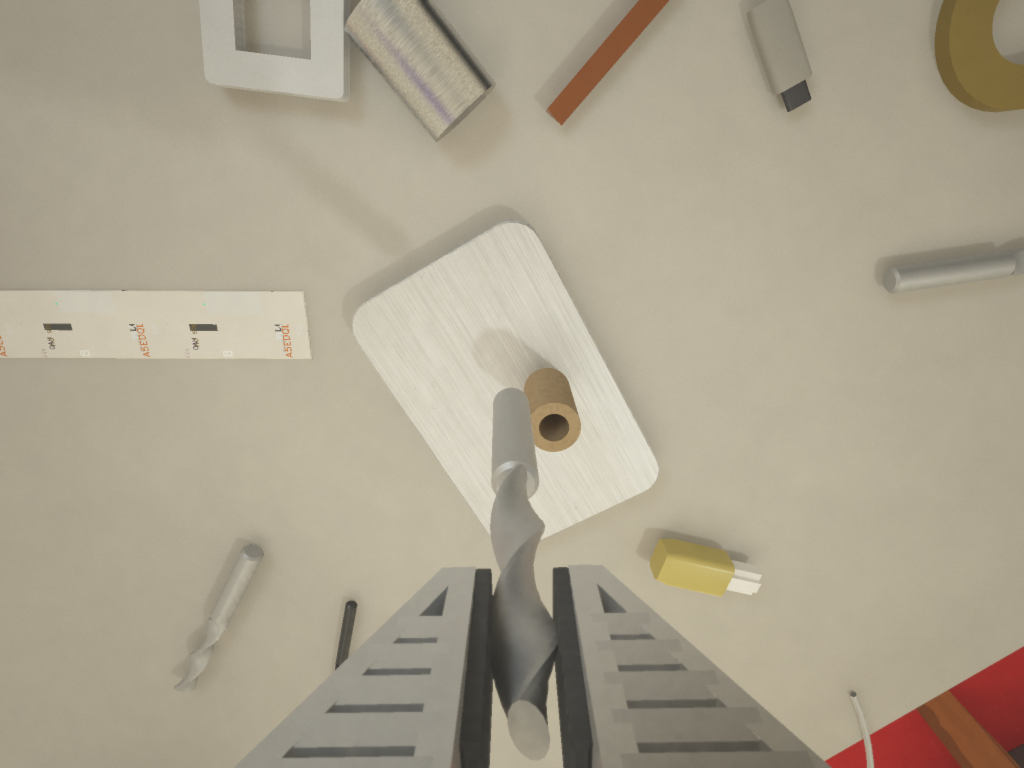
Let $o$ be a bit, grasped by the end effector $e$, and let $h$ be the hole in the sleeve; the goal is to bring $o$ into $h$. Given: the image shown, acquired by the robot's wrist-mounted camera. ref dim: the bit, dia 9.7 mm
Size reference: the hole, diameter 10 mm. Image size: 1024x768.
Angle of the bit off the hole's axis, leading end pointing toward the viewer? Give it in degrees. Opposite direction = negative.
0
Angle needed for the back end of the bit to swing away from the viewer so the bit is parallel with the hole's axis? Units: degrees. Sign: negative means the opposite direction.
0
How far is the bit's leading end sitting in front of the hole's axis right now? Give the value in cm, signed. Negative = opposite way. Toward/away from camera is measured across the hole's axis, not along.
2.1
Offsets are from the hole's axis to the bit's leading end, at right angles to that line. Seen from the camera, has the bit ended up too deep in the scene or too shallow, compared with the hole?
Too shallow
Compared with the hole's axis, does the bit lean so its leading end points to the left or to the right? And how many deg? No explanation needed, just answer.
Left, 1°
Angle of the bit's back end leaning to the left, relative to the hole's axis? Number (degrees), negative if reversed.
-1
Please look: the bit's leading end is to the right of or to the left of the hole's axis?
Left
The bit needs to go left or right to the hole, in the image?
Right
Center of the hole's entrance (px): (554, 427)
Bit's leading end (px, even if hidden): (510, 402)
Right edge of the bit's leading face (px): (525, 401)
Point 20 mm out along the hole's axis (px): (559, 456)
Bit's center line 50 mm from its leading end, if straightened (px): (512, 504)
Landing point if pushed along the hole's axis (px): (510, 372)
